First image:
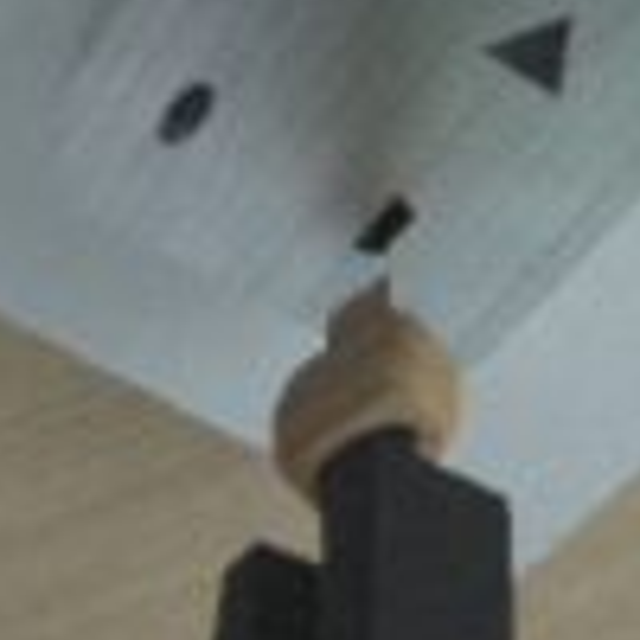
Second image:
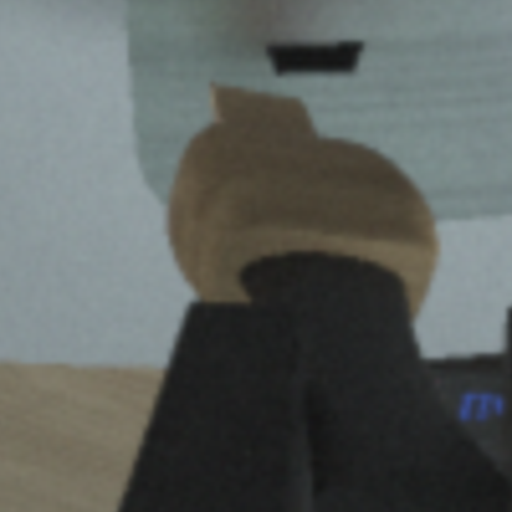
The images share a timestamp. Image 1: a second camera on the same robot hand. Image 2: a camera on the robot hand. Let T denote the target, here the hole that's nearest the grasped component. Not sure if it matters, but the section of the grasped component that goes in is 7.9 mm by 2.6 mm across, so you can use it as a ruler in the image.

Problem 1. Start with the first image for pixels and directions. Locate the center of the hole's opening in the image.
(386, 228)
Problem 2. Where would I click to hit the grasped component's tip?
(366, 300)
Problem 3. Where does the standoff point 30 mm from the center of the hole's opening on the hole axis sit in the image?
(376, 430)
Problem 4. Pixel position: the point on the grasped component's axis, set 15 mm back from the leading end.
(365, 379)
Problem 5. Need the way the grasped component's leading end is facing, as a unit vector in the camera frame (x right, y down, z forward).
[-0.03, -0.47, 0.88]
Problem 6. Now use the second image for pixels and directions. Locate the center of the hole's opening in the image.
(314, 58)
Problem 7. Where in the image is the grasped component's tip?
(251, 103)
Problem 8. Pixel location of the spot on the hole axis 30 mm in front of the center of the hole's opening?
(340, 261)
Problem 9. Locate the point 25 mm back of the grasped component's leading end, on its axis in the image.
(313, 259)
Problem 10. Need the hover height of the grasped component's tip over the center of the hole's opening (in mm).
5
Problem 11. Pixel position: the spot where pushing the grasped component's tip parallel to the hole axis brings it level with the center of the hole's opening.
(251, 75)
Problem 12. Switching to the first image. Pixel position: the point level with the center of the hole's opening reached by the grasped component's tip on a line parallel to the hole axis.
(368, 270)
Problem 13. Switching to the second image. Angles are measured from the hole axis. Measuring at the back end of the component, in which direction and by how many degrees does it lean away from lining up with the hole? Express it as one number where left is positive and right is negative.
-9°
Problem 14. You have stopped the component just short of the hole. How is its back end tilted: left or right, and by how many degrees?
Right, 9°
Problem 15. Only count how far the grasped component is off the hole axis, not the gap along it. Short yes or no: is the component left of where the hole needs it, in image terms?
Yes
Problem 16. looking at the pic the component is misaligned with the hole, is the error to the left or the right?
to the left
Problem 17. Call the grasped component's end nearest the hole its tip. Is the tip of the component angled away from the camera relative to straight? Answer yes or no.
yes
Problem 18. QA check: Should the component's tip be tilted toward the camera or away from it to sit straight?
The tip should be tilted 3° toward the camera.
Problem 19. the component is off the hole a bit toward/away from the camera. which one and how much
away, 1 mm
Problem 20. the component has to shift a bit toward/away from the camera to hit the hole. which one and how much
toward, 1 mm
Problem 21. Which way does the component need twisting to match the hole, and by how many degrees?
Counterclockwise, 18°
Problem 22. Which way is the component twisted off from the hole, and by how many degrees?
Clockwise, 18°
